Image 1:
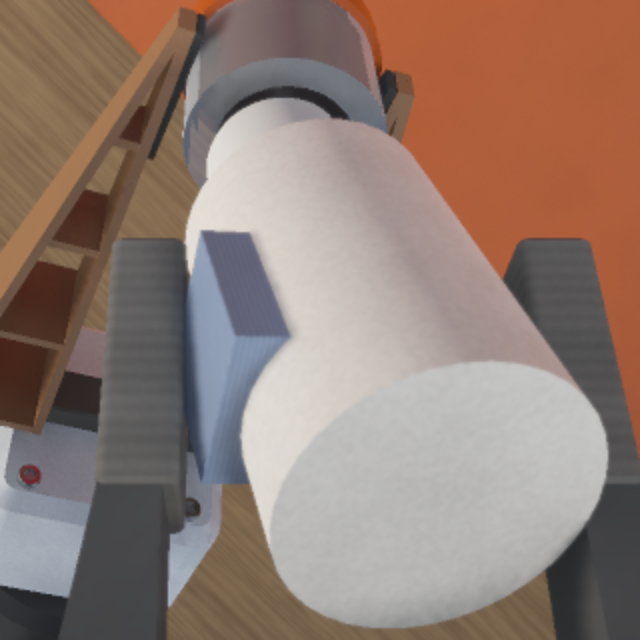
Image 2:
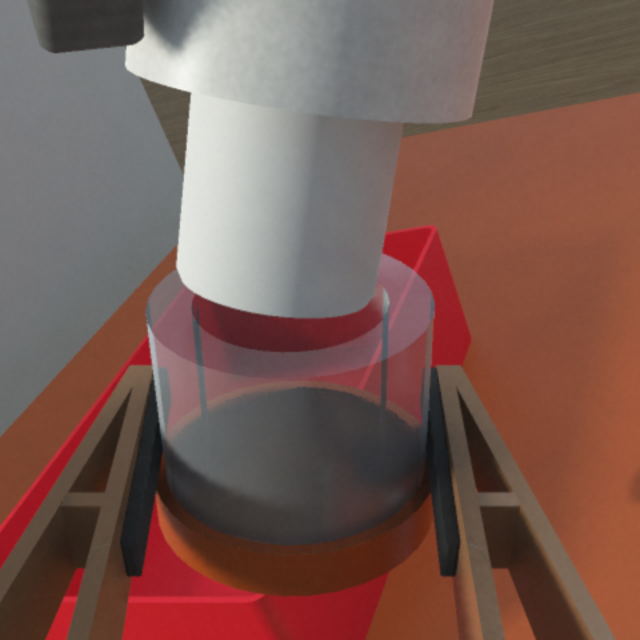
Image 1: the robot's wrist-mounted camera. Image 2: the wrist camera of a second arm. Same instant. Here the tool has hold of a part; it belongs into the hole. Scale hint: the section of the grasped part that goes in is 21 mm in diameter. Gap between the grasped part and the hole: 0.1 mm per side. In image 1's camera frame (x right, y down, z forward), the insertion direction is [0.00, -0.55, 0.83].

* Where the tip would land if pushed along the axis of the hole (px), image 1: [274, 148]
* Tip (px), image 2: [275, 285]
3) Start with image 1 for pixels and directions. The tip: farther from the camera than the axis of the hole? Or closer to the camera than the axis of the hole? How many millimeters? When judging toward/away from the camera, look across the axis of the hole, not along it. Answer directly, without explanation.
Farther, 0.4 mm
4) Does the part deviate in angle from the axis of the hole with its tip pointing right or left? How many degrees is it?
Left, 12 degrees
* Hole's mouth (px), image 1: [285, 145]
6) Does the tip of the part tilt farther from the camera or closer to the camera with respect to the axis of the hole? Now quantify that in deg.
Farther, 6 degrees
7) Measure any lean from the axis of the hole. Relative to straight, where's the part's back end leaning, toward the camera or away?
It's leaning toward the camera.
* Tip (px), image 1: [274, 157]
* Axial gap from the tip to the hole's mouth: 2.5 mm
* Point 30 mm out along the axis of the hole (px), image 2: [280, 9]
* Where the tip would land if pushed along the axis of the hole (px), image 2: [276, 305]
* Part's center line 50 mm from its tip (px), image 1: [383, 381]
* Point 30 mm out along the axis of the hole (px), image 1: [295, 283]
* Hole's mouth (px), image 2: [290, 301]
